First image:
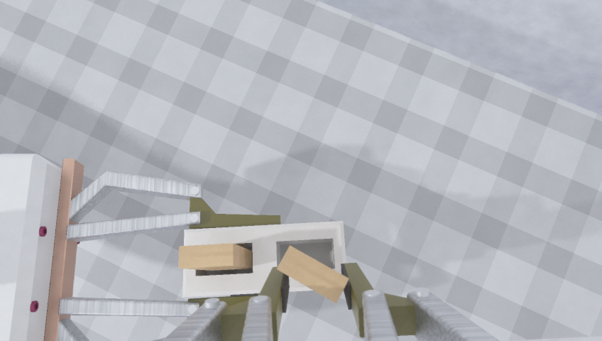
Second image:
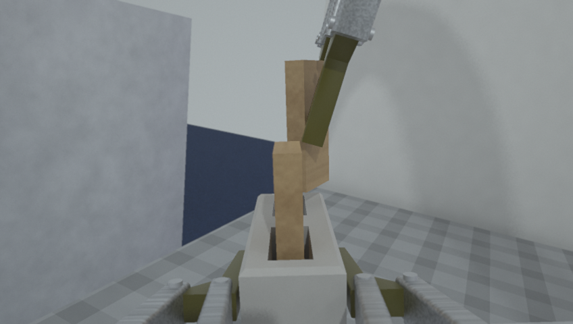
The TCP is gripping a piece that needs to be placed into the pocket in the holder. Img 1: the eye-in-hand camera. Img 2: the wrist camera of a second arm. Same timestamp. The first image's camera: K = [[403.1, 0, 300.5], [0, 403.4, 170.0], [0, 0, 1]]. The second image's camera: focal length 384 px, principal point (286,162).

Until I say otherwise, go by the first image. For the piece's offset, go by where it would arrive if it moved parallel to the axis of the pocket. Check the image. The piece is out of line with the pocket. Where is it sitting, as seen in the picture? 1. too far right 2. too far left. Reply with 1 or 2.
1
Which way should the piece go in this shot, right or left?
It should go left.
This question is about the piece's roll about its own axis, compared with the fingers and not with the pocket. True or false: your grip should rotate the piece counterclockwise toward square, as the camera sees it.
True
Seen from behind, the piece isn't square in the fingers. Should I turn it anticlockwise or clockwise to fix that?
anticlockwise
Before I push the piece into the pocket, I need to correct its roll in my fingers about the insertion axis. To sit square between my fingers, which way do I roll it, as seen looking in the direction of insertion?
Counterclockwise
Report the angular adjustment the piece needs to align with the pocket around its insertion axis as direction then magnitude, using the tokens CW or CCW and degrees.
CCW 32
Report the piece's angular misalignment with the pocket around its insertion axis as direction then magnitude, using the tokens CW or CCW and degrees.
CW 32
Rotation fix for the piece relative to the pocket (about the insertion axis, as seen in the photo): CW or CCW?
CCW
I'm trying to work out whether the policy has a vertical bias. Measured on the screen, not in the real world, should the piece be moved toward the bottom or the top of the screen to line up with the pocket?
Top
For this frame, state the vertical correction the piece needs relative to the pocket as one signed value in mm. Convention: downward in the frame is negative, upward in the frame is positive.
+9.7 mm
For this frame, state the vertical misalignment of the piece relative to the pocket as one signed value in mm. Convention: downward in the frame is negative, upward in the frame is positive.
-9.7 mm
